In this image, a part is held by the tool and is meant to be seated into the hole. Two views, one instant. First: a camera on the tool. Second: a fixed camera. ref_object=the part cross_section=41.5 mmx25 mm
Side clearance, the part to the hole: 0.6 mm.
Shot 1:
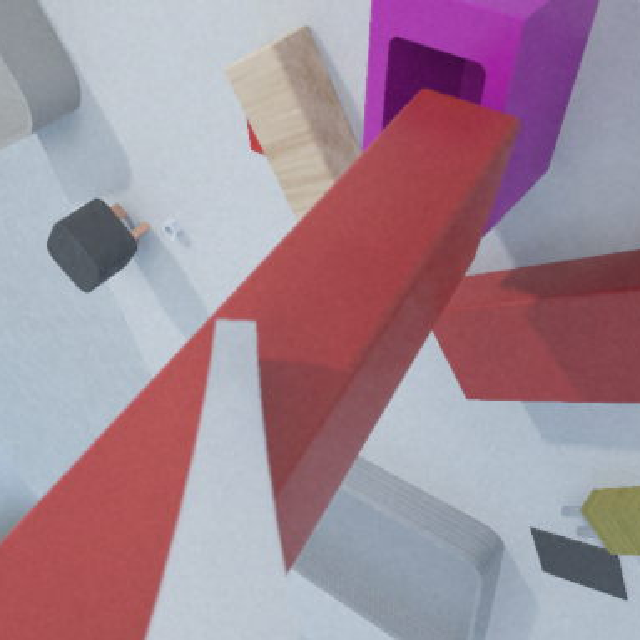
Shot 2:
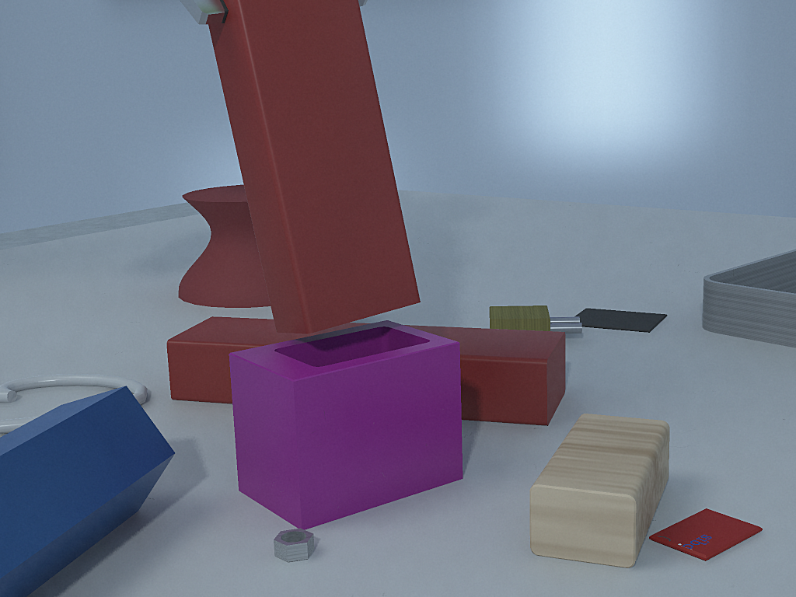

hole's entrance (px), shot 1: [425, 134]
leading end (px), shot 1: [447, 182]
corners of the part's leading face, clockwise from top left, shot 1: [419, 86], [523, 119], [472, 265], [387, 233]
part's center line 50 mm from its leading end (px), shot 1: [366, 294]
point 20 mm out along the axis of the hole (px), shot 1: [380, 171]
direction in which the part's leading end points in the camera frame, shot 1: [0.47, -0.65, 0.59]
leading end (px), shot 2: [348, 317]
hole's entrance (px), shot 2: [352, 345]
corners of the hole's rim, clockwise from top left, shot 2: [271, 349], [384, 325], [433, 341], [316, 367]
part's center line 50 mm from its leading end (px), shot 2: [315, 162]
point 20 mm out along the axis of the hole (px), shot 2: [349, 282]
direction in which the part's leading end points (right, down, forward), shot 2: [0.20, 0.97, 0.11]
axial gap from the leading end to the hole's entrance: 6 mm
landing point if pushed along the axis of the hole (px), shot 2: [349, 335]
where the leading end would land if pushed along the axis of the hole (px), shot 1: [460, 171]
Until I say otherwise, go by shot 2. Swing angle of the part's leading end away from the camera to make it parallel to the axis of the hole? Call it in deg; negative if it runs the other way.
6.8
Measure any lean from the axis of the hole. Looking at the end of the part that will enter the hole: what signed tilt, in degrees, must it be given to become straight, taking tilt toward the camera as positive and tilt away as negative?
-6.8°
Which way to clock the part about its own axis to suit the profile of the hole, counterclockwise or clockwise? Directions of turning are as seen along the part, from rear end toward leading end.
counterclockwise
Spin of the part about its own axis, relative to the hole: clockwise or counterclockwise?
clockwise
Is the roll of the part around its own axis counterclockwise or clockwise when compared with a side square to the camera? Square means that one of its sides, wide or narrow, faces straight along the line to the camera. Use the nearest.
counterclockwise
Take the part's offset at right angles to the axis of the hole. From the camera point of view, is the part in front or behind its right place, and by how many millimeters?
Behind, 13 mm
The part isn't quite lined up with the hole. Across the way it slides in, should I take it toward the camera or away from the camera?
toward
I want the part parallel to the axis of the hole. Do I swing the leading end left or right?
left
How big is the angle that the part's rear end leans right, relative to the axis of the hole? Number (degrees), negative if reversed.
-9.4
